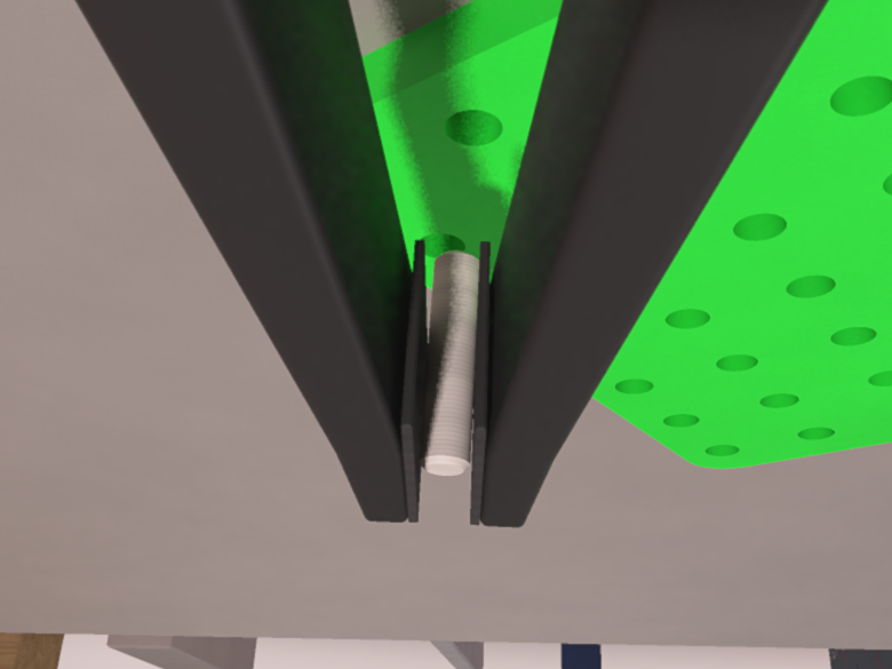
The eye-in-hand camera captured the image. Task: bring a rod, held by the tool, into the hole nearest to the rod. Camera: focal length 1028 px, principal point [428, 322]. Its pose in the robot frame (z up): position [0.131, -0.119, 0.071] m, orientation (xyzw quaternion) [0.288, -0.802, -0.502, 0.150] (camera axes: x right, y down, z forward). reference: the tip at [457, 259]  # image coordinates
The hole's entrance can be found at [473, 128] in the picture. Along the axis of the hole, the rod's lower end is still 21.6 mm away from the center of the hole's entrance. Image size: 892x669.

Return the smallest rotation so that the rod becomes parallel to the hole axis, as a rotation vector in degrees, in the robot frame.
[2, 0, 0]

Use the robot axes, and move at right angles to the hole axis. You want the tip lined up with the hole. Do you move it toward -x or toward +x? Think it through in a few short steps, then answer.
Move to the right ≈ 1.4 mm, along [-0.78, -0.62, 0.00]
Move away from the viewer ≈ 0.9 mm, along [-0.62, 0.78, 0.00]
x: 1.4 × -0.78 + 0.9 × -0.62 = -1.6 mm
=> -x

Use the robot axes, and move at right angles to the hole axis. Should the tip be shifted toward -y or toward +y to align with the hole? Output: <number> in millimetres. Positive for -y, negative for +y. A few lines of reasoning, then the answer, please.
Move to the right ≈ 1.4 mm, along [-0.78, -0.62, 0.00]
Move away from the viewer ≈ 0.9 mm, along [-0.62, 0.78, 0.00]
y: 1.4 × -0.62 + 0.9 × 0.78 = -0.2 mm
=> 0.2

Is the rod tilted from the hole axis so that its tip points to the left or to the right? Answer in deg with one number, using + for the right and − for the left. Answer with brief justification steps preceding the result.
Tip at [457, 259]
20 mm back along its center line: [448, 405]
If it were straight, that would be at [451, 404]
The difference has a component of 3.6 px to the left
At about 8.37 px/mm, that's 3.6 / 8.37 = 0.4 mm
Its rear end leans asin(0.4 / 20) = 1° that way, so its tip points to the right
=> 1

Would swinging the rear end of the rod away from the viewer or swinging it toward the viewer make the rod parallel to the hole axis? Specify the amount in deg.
1° toward

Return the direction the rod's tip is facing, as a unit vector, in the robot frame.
[0.00, -0.03, -1.00]

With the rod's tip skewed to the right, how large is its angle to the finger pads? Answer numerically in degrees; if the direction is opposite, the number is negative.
1

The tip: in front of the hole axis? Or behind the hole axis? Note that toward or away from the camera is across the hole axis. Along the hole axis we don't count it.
In front

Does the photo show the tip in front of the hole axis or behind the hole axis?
In front
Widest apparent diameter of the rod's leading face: 36 px
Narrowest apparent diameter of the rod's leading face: 17 px
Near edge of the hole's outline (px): [474, 109]
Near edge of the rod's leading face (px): [458, 250]
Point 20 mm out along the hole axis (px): [469, 252]
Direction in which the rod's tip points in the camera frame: [0.07, -0.90, 0.43]
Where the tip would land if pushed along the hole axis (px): [463, 123]
